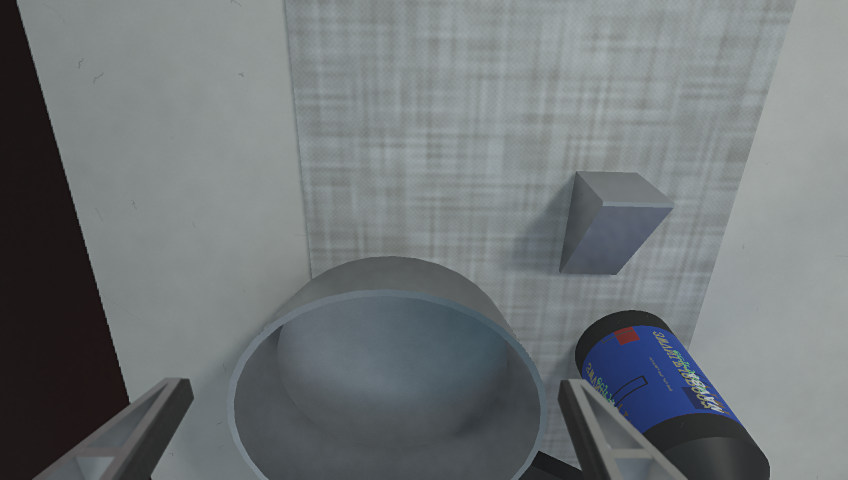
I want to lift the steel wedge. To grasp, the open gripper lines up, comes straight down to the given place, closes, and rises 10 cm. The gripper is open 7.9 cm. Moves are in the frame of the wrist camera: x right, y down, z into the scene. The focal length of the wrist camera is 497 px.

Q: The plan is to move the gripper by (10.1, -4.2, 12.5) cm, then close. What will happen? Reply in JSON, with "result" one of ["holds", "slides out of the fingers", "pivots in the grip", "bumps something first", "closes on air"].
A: {"result": "holds"}

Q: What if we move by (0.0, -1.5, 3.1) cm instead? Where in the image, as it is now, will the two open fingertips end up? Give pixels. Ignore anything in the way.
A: (244, 302) and (528, 303)

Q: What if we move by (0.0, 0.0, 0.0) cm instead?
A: (192, 389) and (558, 390)

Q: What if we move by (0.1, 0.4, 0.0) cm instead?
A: (196, 408) and (561, 409)

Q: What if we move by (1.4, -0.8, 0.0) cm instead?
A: (256, 350) and (622, 351)

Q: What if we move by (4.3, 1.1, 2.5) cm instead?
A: (398, 399) and (694, 400)

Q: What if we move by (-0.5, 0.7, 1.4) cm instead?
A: (200, 400) and (523, 401)

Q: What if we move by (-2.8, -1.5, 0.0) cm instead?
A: (62, 319) and (429, 321)

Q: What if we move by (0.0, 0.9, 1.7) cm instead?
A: (224, 401) and (540, 402)
